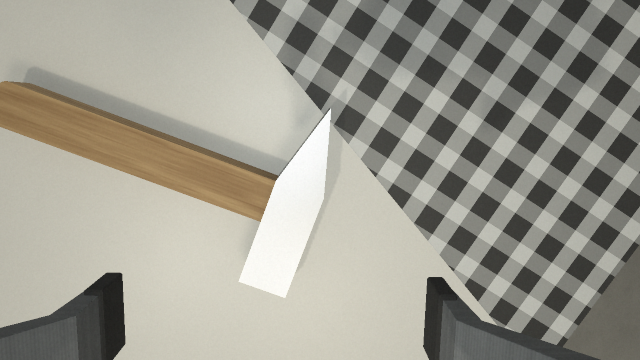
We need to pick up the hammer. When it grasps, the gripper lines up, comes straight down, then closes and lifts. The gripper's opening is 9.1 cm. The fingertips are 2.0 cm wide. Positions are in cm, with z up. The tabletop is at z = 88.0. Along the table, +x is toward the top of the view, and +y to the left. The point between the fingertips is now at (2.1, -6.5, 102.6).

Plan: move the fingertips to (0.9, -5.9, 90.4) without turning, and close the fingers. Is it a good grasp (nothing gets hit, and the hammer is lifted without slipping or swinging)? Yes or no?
Yes

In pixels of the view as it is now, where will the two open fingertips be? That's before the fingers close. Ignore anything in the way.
(201, 237) and (363, 239)

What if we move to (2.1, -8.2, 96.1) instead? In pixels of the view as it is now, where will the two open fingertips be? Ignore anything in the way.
(221, 246) and (428, 249)

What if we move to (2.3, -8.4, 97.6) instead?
(220, 253) and (442, 256)
